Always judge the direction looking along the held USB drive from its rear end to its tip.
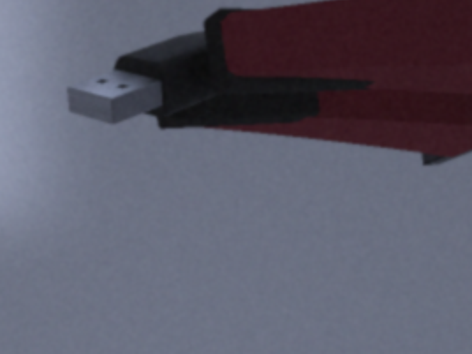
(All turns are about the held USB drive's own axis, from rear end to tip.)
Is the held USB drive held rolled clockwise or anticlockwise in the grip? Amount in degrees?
anticlockwise, 31°
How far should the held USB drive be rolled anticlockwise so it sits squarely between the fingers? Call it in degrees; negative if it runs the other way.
-31
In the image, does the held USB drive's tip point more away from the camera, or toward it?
toward
